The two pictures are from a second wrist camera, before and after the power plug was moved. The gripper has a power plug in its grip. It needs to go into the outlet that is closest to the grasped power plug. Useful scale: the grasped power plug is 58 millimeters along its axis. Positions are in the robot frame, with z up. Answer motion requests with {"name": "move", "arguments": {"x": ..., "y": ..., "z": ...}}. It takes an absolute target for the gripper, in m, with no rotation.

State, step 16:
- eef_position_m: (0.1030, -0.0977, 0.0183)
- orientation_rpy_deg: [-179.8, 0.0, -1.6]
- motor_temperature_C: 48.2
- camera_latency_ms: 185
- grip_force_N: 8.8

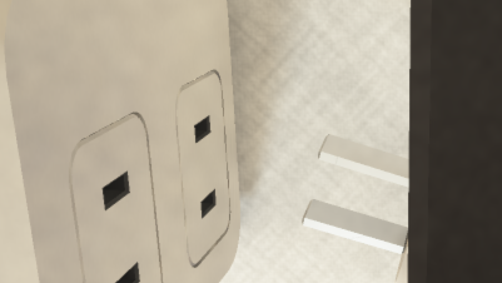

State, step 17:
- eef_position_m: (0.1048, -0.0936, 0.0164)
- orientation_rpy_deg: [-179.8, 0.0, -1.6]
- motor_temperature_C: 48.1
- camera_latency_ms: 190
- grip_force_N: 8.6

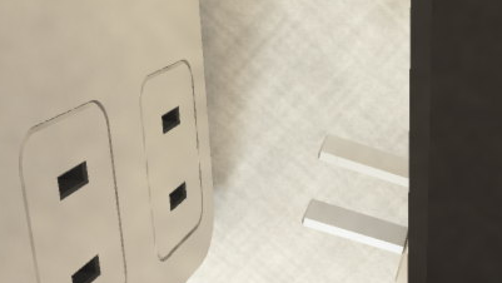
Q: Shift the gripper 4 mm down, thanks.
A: {"name": "move", "arguments": {"x": 0.1048, "y": -0.0936, "z": 0.0124}}

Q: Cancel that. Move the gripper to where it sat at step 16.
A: {"name": "move", "arguments": {"x": 0.1030, "y": -0.0977, "z": 0.0183}}
